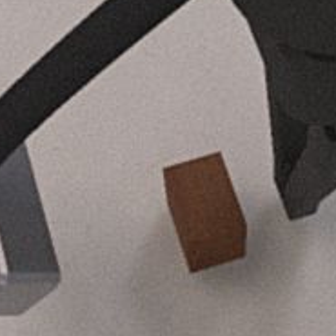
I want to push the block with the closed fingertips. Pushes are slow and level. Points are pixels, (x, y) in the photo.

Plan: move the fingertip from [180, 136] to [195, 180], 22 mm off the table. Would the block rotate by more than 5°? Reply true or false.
false
